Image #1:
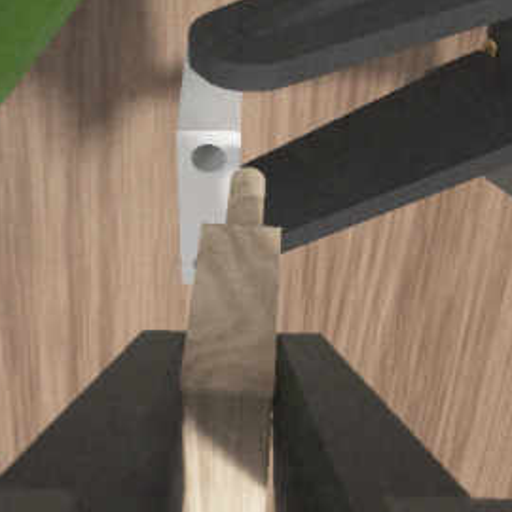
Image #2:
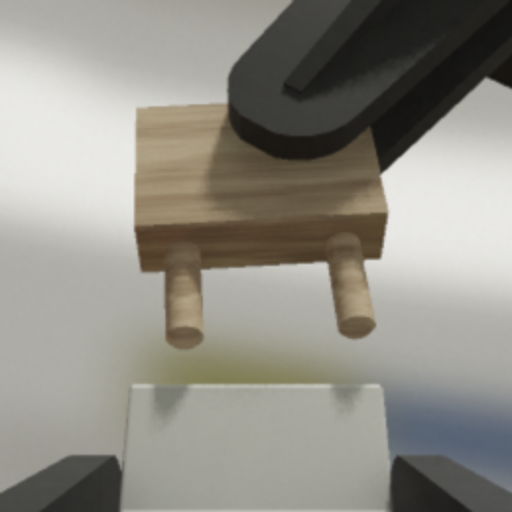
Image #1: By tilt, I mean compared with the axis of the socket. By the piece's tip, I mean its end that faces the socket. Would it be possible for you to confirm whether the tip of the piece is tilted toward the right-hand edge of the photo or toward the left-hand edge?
It is tilted toward the right-hand edge.
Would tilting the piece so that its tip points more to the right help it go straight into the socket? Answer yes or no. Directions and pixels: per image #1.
no
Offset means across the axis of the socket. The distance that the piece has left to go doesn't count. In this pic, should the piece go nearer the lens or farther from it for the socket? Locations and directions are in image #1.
Farther
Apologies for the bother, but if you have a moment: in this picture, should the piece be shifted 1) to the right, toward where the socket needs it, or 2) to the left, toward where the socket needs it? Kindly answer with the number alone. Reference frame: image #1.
2
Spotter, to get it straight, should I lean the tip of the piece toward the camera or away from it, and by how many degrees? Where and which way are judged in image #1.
Away from the camera, 4°
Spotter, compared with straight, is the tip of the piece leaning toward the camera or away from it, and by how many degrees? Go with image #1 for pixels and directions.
Toward the camera, 4°
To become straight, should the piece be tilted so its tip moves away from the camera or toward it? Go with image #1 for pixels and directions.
It should be tilted so its tip moves away from the camera.
